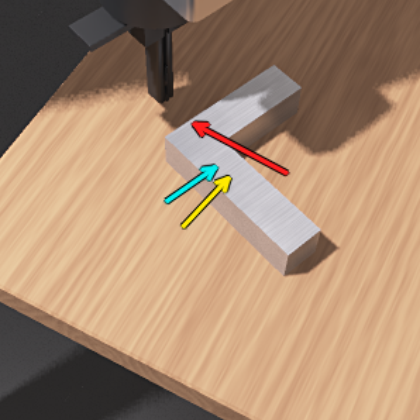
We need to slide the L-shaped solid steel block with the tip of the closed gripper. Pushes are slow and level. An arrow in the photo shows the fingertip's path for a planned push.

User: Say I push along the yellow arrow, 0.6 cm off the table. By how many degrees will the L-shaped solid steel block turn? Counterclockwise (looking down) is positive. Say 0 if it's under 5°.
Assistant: 0
